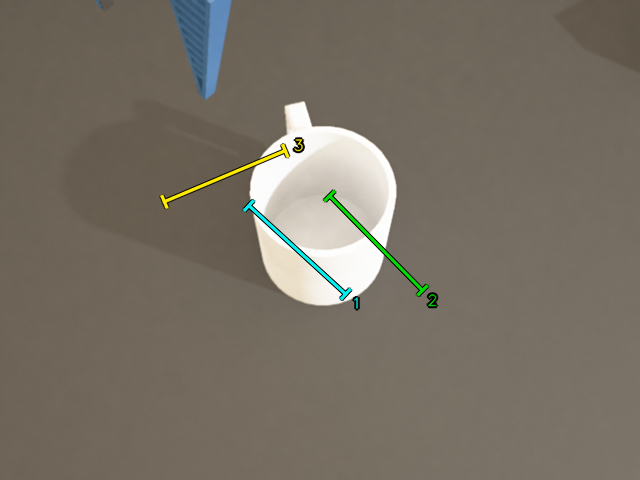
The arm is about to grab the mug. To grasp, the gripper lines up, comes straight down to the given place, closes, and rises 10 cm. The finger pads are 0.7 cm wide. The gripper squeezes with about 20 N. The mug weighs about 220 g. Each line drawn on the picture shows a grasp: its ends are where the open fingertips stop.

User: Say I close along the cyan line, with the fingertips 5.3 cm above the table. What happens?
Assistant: It slips out as the fingers close.
